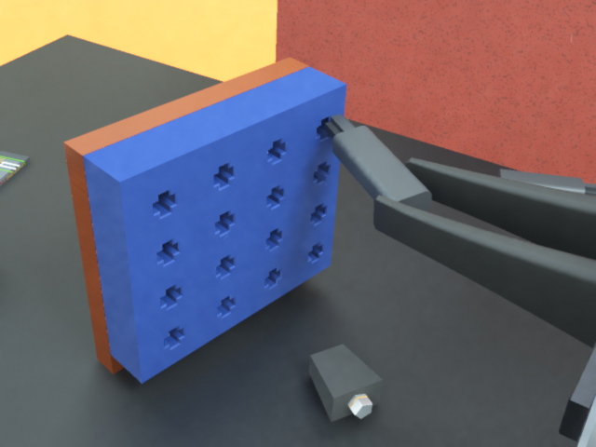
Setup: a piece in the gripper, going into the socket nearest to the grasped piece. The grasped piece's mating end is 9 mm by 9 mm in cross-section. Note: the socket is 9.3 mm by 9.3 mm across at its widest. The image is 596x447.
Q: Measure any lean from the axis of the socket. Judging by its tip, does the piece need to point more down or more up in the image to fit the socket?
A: down
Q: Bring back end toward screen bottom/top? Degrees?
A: Toward screen top, 13.4°
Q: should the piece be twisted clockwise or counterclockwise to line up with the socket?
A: clockwise
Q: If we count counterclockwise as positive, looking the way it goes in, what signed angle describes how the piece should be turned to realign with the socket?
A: -8.3°
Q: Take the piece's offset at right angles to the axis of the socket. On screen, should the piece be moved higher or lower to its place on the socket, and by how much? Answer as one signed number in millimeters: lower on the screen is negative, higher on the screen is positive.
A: -3.6 mm
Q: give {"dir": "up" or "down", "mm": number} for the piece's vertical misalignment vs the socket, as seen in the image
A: {"dir": "up", "mm": 3.6}
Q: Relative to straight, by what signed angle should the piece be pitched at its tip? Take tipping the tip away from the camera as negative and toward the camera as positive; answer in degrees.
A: +15.4°
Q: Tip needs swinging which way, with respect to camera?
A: Toward the camera.
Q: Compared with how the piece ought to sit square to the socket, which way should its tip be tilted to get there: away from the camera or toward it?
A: Toward it
